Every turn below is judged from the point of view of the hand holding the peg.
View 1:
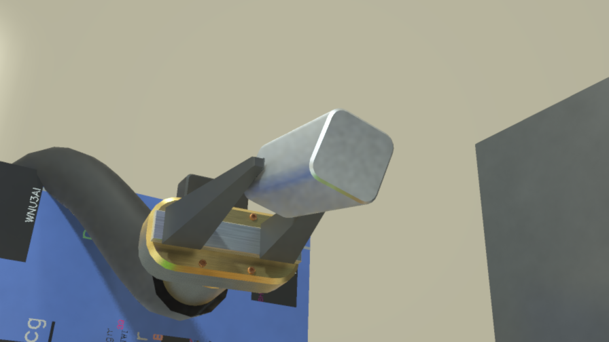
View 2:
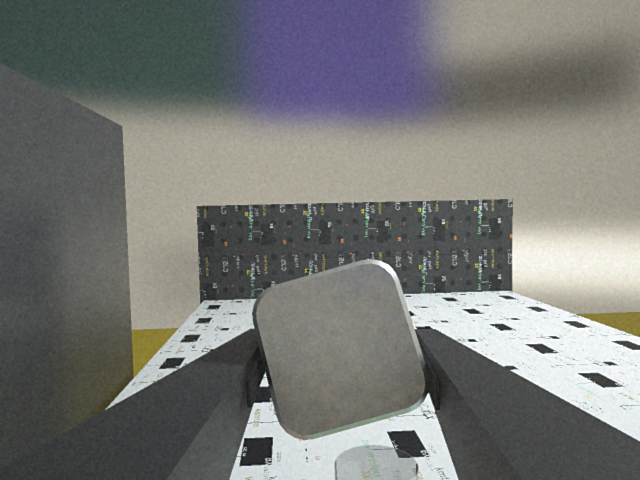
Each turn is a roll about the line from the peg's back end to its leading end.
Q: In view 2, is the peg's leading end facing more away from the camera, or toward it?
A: away
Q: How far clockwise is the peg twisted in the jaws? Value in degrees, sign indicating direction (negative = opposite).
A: -15.7
